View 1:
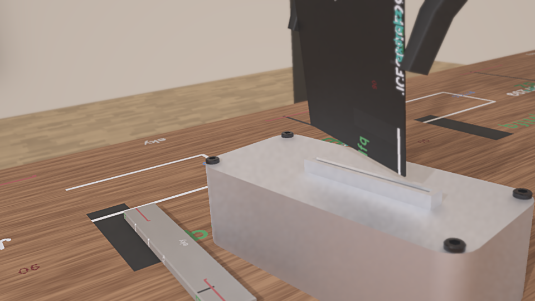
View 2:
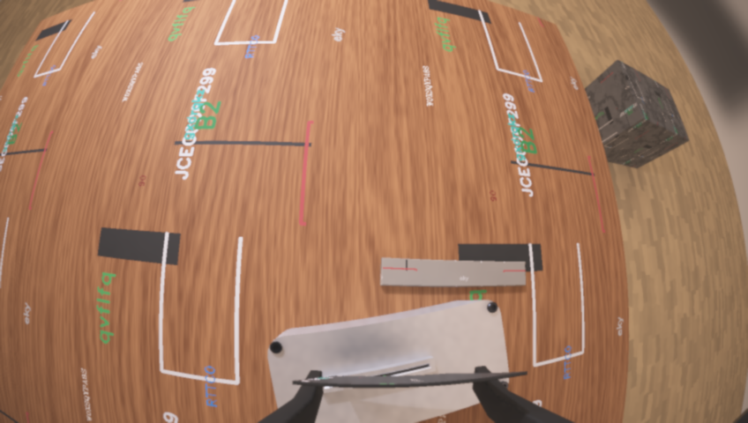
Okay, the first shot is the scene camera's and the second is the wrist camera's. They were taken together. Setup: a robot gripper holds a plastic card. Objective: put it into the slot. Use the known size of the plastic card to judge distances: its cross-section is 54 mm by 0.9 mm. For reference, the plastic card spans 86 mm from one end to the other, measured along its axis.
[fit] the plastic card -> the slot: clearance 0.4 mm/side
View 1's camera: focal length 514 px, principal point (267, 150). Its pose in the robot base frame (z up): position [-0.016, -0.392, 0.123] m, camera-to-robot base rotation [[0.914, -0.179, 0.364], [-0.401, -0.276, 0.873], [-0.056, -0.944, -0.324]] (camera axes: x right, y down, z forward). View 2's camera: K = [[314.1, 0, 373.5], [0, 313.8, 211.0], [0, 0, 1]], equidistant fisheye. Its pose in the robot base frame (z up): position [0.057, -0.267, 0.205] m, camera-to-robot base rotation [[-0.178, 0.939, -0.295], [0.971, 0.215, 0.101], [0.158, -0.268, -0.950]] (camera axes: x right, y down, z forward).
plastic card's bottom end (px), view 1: (353, 148)
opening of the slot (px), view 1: (366, 172)
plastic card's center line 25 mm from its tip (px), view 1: (349, 92)
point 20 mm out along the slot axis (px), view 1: (367, 124)
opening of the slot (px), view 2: (378, 376)
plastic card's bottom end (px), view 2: (392, 376)
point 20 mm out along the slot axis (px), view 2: (386, 387)
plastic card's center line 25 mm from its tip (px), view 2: (396, 378)
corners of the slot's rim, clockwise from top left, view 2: (326, 384), (428, 364), (428, 367), (326, 387)
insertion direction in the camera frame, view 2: [-0.16, 0.27, 0.95]
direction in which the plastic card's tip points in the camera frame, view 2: [0.00, 0.48, 0.88]
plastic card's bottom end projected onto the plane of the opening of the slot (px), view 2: (388, 372)
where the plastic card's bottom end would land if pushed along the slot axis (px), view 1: (353, 170)
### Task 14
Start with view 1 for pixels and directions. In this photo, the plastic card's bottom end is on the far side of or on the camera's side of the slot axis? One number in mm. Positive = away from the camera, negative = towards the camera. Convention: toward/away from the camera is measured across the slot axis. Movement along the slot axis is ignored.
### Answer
2.2
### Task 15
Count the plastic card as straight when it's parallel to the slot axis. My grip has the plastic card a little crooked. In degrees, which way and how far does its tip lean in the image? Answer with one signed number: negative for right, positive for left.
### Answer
-3°
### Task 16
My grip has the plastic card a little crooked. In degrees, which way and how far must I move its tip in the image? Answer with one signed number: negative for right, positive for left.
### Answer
3°
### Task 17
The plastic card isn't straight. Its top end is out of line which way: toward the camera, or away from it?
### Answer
toward
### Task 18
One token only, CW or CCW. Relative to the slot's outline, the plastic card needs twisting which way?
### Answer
CCW
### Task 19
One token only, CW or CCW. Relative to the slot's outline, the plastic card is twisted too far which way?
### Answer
CW
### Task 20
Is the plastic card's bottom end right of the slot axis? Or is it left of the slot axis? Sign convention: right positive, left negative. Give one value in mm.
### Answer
-5.1
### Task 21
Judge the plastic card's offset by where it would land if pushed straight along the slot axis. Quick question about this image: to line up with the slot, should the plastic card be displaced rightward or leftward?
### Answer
It should be displaced rightward.
